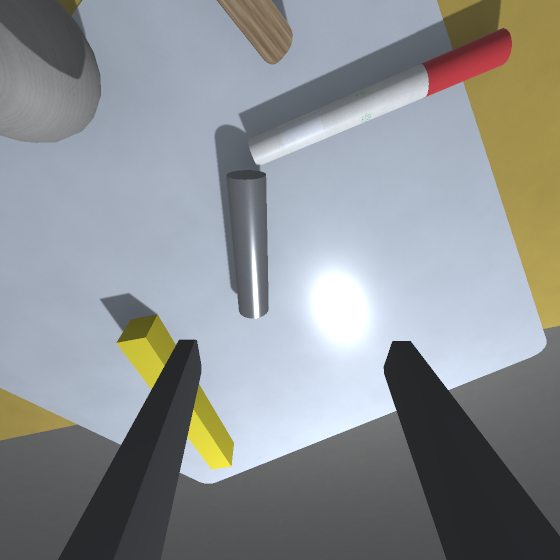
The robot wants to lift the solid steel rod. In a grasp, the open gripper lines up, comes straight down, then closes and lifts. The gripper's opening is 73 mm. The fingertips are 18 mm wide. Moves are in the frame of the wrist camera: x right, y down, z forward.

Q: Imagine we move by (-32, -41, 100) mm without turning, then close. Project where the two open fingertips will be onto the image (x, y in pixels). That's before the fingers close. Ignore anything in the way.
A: (194, 262) and (293, 264)

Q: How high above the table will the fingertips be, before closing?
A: 12 mm

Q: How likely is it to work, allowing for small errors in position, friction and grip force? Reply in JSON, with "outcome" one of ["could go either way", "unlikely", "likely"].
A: {"outcome": "likely"}

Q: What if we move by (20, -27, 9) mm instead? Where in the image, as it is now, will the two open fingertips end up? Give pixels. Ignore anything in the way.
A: (253, 282) and (427, 285)

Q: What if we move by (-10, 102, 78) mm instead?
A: (216, 479) and (327, 477)

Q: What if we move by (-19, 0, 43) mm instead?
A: (186, 332) and (322, 333)

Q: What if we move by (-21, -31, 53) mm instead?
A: (188, 273) and (316, 275)

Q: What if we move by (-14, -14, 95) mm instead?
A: (217, 299) and (319, 300)

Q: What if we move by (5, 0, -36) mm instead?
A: (181, 389) and (459, 389)

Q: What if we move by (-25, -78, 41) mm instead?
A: (173, 184) and (312, 187)

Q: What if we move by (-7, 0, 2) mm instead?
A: (183, 351) and (368, 352)
